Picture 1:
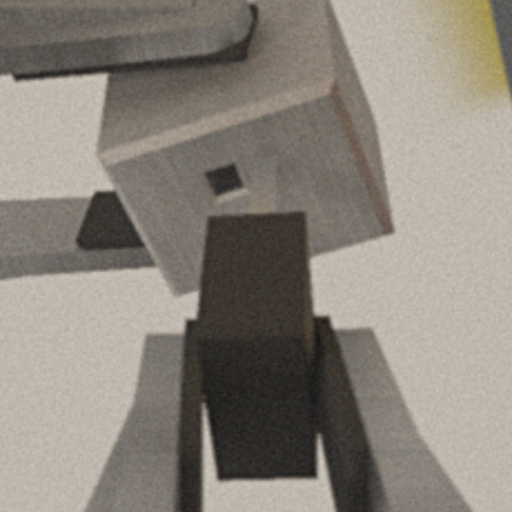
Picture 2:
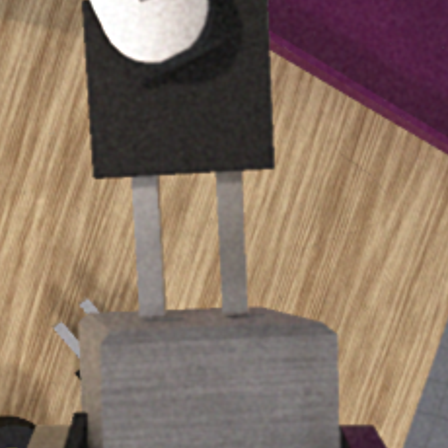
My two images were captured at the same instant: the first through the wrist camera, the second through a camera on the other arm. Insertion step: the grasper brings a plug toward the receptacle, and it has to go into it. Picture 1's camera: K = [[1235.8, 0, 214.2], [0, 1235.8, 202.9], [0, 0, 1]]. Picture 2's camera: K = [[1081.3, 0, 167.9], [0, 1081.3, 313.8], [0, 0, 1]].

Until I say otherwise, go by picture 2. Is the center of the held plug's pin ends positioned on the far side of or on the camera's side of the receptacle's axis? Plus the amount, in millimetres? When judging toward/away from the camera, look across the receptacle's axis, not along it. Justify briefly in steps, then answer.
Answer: Picture 2: tip at (194, 312), receptacle at (208, 317)
Picture 1: tip at (269, 199), receptacle at (239, 212)
Let g be the gap along the axis, d the offset away from picture 2's camera, and s the offset to the right in picture 2
s ≈ -2.0 mm
In picture 2 it looks 0.8 mm out along the axis: 1.0 g + 0.08 d = 0.8
In picture 1 it looks 4.5 mm across the axis (right is positive): 0.99 d + 0.17 s = 4.5
Solving: g = 0.4 mm, d = 4.9 mm
Final answer: far side, 4.9 mm
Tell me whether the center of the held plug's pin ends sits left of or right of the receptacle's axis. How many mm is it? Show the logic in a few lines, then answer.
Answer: Tip at (194, 312), receptacle at (208, 317)
Gap along the axis ≈ 0.4 mm
Pushed straight in, it lands at (194, 315)
Its miss has a component of 13.6 px left
Scale that way ≈ 6.99 px/mm
Offset = 13.6 / 6.99 = 1.9 mm
Final answer: left, 1.9 mm
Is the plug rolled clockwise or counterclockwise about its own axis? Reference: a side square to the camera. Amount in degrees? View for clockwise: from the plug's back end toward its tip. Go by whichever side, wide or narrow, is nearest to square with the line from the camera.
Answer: clockwise, 5°
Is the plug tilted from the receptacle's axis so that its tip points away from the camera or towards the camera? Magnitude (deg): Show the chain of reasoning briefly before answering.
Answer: If it were straight, the plug would be seen about 86° from end-on
It's seen about 83° from end-on
Its back end leans 86 - 83 = 3° towards the camera, so its tip points away from the camera
Final answer: away, 3°
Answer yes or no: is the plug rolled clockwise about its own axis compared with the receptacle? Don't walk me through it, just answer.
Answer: yes
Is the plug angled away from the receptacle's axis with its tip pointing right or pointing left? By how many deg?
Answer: right, 2°
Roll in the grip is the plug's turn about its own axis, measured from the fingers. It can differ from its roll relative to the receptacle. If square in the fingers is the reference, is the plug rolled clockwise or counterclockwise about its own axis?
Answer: counterclockwise
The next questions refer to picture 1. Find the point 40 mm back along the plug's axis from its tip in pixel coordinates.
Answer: (259, 388)
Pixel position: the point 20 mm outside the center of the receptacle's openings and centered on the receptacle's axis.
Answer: (240, 300)
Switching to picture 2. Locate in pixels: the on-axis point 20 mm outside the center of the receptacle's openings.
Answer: (204, 174)
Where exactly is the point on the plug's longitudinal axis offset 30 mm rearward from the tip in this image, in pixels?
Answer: (183, 103)
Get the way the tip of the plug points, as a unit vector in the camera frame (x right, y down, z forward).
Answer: [0.06, 0.99, 0.12]
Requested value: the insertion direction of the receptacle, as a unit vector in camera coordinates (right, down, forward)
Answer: [0.03, 1.00, 0.07]
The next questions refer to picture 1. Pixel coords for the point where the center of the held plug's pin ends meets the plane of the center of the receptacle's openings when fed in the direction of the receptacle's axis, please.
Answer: (269, 198)
